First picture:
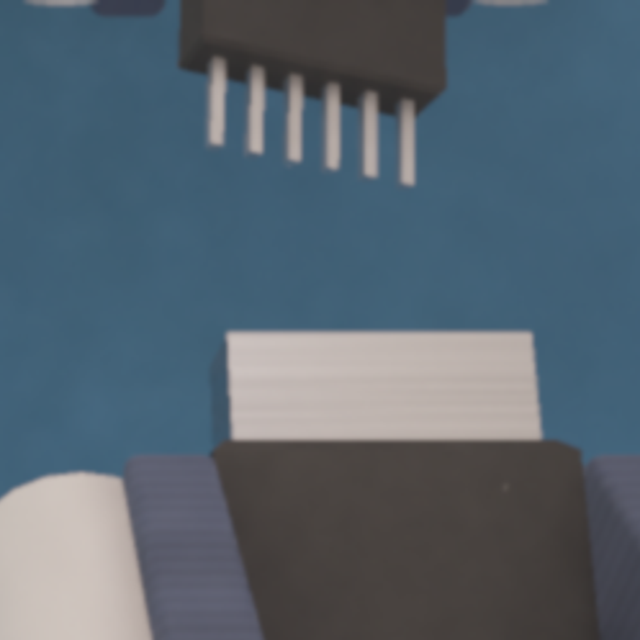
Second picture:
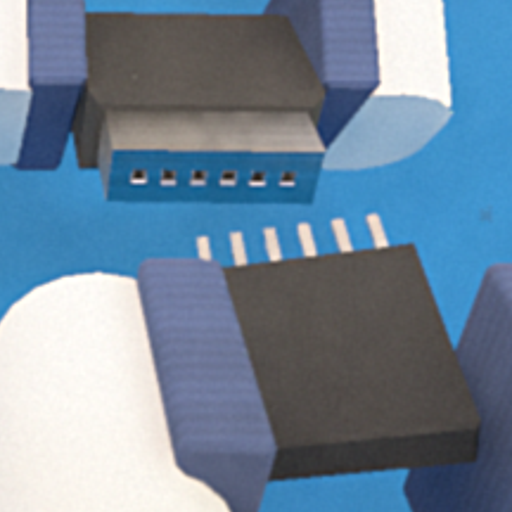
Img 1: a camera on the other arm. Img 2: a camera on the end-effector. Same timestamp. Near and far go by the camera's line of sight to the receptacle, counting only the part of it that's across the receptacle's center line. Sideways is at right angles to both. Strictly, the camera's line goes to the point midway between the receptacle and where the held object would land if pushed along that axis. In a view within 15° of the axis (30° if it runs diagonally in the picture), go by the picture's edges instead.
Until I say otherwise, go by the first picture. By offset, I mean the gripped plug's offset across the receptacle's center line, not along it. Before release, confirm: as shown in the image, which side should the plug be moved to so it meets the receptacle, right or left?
Right
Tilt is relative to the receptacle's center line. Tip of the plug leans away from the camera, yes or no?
No
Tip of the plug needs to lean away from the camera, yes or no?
Yes
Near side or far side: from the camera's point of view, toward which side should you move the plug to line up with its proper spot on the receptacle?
Far side
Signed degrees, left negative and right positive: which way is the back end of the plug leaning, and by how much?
+4°
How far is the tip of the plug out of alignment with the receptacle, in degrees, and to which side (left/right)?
4 degrees, left
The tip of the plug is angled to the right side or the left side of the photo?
It is angled to the left side.
